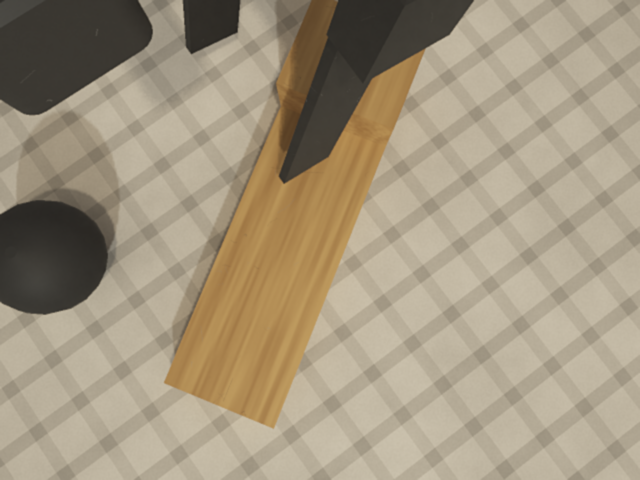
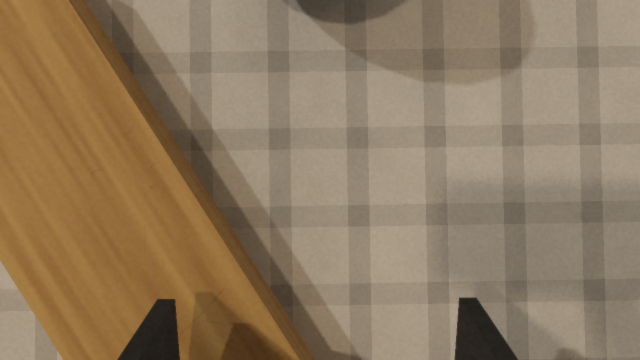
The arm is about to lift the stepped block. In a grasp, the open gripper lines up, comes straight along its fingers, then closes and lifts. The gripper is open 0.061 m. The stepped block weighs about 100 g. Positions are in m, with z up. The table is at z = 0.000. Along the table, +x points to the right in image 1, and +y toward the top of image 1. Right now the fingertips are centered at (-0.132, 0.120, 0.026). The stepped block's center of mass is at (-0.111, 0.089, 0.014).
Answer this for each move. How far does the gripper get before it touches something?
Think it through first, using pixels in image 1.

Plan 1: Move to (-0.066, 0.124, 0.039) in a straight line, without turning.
Path of the gripper's tip: (257, 103) to (427, 81)
Height above the table: 0.026 m to 0.039 m
After 0.030 m, a finger hits the stepped block at (312, 2).
Answer: About 0.030 m
